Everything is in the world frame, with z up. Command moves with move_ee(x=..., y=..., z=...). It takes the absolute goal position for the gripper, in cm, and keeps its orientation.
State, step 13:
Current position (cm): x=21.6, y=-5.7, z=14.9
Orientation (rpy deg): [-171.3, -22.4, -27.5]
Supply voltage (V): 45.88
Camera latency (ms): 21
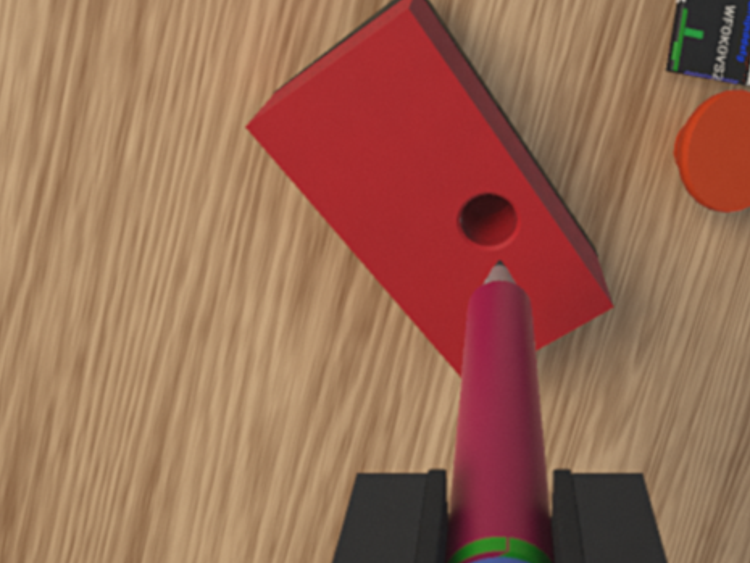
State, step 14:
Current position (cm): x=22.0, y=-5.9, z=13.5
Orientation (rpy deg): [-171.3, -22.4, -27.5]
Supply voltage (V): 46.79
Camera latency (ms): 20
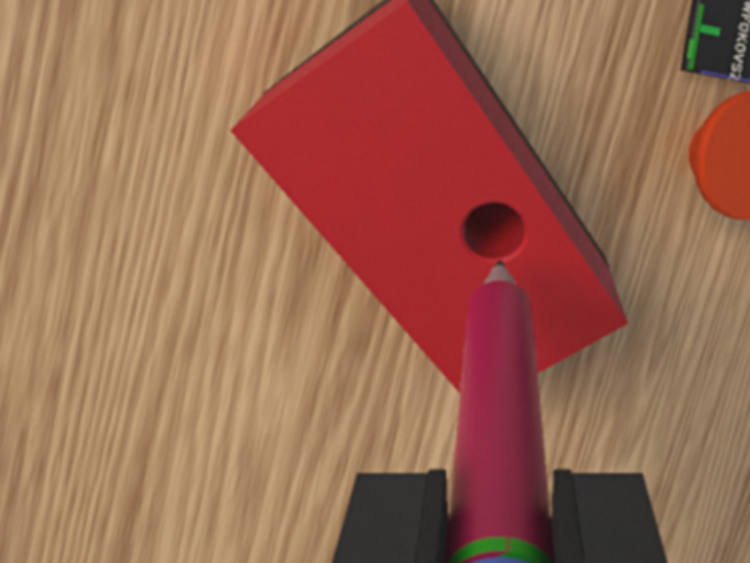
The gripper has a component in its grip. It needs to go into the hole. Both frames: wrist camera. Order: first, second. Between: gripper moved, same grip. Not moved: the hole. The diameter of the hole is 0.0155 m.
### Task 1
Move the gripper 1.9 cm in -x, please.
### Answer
move_ee(x=20.1, y=-5.9, z=13.5)

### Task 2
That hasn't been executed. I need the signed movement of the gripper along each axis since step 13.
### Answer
x=0.4, y=-0.2, z=-1.4

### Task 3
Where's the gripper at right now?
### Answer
x=22.0, y=-5.9, z=13.5

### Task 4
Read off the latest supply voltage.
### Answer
46.79 V
